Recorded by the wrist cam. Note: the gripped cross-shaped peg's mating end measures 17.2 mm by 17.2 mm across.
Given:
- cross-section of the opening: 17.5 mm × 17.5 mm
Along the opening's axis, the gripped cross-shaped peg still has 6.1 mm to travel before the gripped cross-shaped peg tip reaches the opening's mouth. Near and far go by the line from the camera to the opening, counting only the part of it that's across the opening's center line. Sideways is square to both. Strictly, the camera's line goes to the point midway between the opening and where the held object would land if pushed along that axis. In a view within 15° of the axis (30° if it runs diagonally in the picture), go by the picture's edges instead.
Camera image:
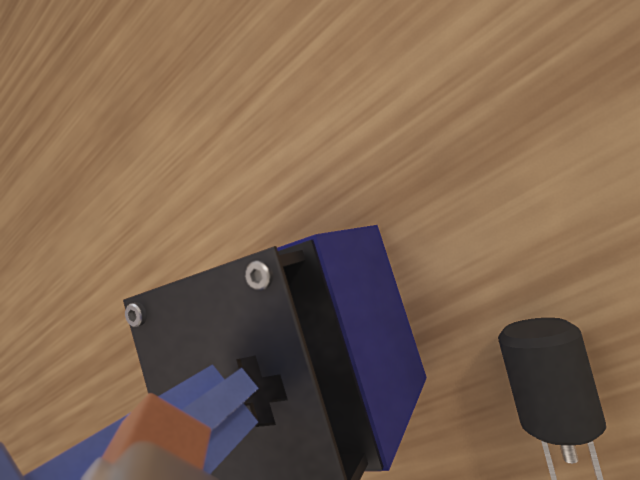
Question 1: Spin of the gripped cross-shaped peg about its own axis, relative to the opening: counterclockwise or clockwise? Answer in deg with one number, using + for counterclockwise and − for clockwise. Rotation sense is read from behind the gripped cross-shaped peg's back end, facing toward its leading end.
+27
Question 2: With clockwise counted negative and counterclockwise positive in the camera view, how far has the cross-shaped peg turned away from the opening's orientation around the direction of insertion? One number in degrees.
+27°
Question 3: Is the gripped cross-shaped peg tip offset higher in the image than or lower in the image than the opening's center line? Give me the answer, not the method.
Higher
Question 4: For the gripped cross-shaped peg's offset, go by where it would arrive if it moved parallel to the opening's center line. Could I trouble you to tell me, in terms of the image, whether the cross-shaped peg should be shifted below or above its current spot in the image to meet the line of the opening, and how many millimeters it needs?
Below, 2.4 mm
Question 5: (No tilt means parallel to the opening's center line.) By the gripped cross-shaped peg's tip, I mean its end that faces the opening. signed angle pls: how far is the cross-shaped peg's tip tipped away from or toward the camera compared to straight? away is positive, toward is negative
+10°
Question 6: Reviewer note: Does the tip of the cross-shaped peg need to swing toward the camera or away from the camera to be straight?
The tip needs to swing 10° toward the camera.
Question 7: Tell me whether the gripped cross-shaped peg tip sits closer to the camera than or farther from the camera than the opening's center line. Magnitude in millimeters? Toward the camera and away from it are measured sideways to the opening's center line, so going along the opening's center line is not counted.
Farther, 3.3 mm
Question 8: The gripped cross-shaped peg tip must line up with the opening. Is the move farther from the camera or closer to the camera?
Closer
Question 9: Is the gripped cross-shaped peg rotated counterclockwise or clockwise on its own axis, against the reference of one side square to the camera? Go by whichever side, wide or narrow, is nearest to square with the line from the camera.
Counterclockwise
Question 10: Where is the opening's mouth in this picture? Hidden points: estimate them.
(255, 391)
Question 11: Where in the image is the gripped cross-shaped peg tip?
(226, 400)
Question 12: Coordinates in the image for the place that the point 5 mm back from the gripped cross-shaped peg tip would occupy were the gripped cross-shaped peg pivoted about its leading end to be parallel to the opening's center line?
(212, 411)
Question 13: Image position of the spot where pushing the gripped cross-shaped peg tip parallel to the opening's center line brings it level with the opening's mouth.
(242, 389)
